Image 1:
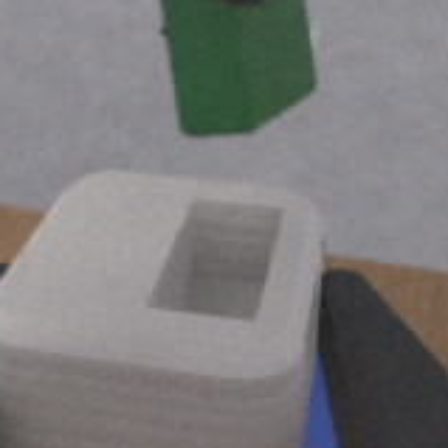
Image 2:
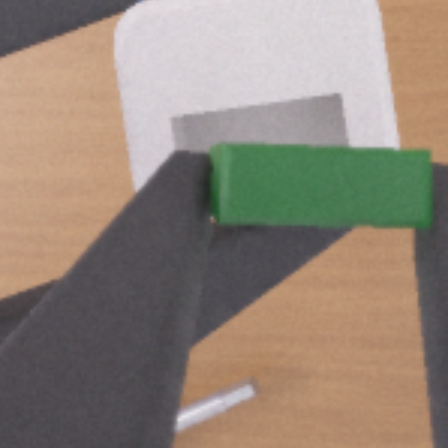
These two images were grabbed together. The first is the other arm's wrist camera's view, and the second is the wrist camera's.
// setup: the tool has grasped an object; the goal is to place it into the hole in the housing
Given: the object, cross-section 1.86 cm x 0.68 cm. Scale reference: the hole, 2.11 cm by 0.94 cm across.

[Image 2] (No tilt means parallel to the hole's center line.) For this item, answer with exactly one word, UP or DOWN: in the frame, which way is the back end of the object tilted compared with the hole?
UP
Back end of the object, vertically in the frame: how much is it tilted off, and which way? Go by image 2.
13°, up
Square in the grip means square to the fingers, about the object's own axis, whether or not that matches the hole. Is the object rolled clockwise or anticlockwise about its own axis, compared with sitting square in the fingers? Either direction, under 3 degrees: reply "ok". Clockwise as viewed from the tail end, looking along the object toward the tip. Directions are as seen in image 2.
ok
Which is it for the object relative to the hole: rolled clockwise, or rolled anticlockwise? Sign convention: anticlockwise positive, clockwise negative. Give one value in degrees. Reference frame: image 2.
-11
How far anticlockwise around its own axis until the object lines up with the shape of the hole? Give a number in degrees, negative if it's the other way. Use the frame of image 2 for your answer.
11
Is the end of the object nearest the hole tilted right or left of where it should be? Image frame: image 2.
left
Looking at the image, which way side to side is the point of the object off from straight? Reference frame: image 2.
Left
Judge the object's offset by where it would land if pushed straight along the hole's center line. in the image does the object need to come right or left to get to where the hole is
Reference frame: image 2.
left
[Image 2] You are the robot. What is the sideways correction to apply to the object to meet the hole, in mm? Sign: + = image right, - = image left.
-4.1 mm
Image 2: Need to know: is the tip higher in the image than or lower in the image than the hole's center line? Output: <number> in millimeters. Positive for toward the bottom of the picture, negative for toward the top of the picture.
1.5
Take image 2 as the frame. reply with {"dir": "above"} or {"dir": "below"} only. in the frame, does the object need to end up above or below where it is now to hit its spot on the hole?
{"dir": "above"}
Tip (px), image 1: [254, 114]
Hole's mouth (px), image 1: [221, 253]
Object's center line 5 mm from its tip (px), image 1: [246, 61]
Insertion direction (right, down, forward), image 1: [-0.01, 0.95, 0.31]
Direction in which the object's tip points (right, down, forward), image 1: [0.15, 0.98, 0.09]
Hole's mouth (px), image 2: [261, 143]
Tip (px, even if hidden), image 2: [290, 181]
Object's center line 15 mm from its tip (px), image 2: [307, 183]
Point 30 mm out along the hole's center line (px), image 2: [241, 210]
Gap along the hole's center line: 12.6 mm
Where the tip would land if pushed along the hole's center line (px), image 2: [294, 155]
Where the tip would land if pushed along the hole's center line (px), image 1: [249, 236]
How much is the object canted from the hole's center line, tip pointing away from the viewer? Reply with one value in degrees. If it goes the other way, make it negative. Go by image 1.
-12
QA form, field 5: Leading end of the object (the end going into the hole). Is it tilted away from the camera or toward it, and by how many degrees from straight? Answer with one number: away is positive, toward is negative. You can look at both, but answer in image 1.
-12°
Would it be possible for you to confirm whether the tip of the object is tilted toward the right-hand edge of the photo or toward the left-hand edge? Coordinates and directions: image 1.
It is tilted toward the right-hand edge.
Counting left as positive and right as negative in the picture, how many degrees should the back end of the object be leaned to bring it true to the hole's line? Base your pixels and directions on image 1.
-10°
